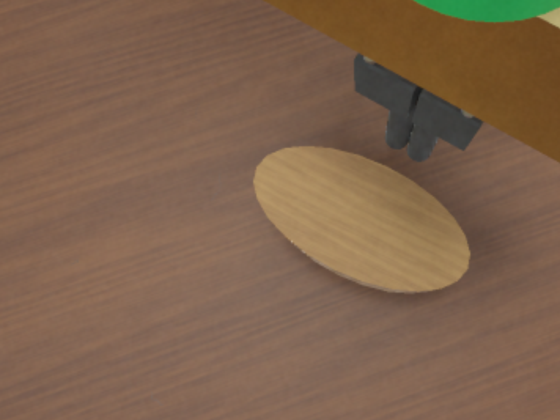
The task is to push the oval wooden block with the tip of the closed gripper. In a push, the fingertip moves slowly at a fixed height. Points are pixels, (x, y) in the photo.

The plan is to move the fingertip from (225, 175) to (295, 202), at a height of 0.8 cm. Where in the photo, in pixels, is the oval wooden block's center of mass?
(360, 223)

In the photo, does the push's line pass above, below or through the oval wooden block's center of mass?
Through it

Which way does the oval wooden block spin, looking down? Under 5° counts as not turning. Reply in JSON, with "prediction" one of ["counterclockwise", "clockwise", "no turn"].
{"prediction": "no turn"}
